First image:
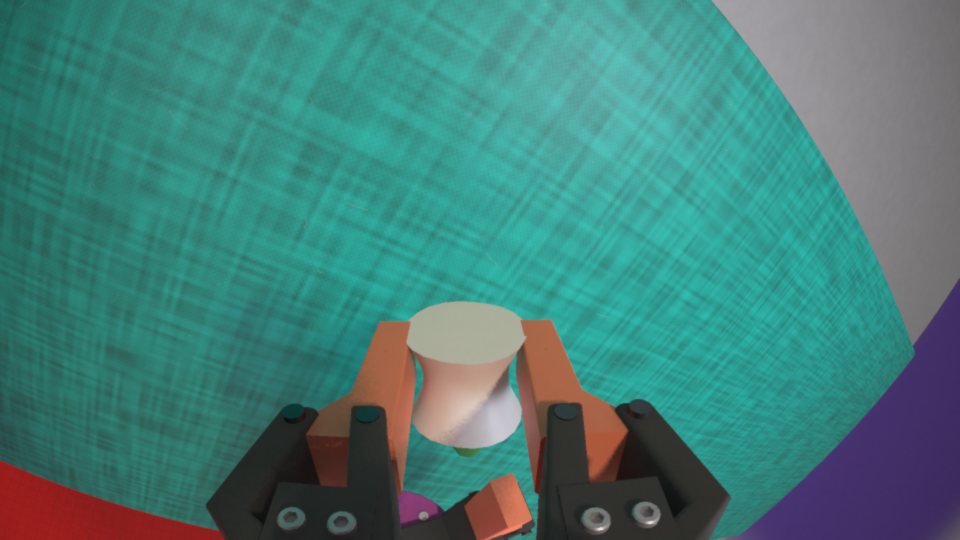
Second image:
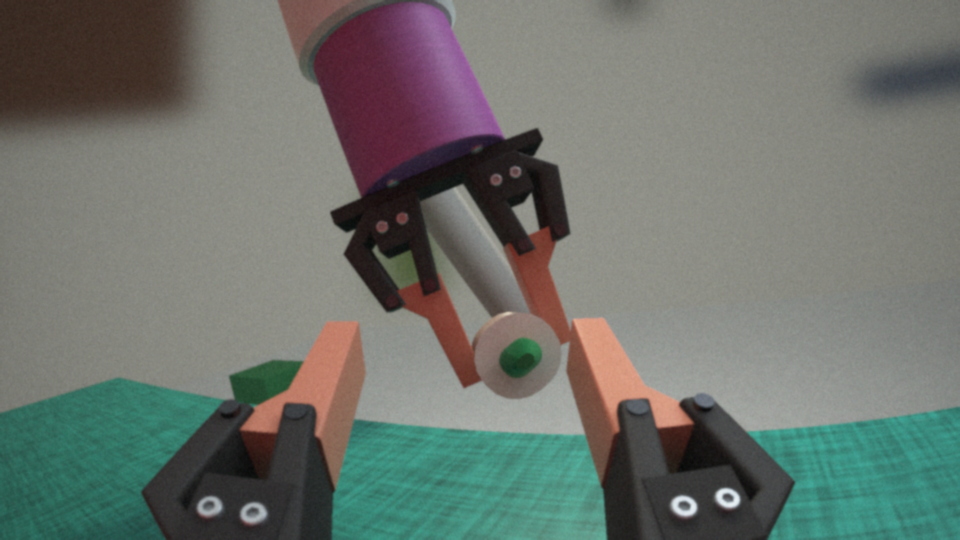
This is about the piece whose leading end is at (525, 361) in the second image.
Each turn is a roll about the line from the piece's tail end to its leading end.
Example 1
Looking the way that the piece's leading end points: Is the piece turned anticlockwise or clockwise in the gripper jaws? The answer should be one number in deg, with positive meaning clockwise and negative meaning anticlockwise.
17
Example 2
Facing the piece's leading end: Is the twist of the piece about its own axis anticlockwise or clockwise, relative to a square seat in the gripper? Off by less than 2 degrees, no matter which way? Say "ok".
anticlockwise
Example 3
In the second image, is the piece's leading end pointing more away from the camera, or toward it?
toward
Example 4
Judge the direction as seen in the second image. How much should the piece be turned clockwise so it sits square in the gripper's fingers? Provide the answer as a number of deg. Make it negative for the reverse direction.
17
